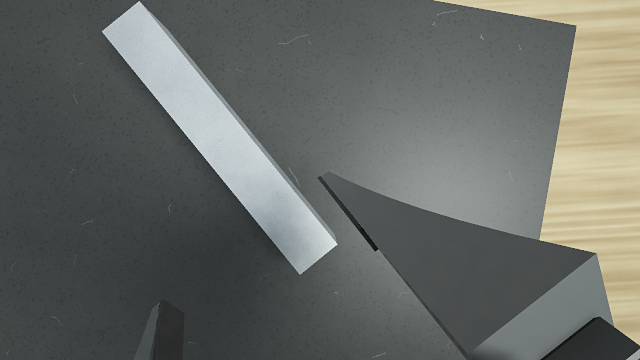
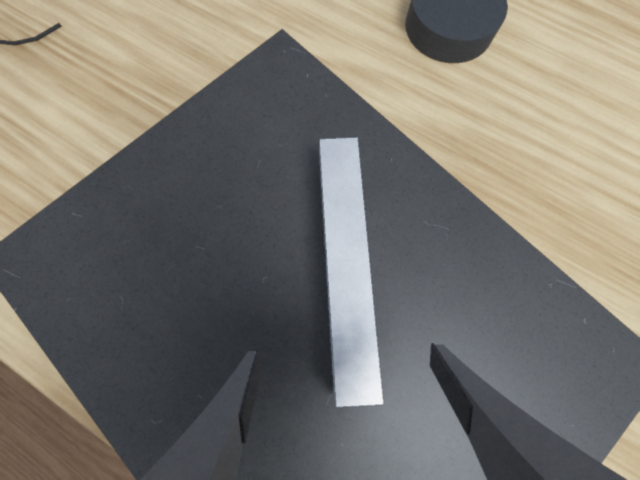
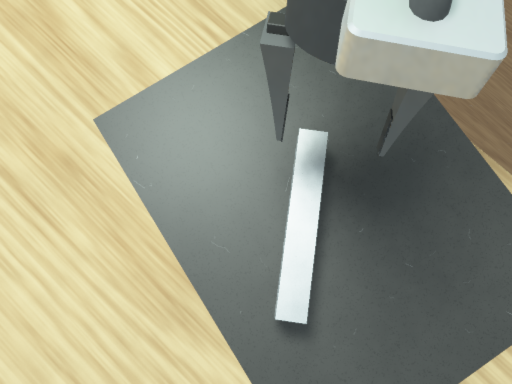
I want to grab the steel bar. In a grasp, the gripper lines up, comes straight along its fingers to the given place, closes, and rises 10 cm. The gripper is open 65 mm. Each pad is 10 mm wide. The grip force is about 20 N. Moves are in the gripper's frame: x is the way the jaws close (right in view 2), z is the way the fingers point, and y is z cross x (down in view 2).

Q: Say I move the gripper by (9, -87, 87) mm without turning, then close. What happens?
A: The fingers miss it, and close on air.
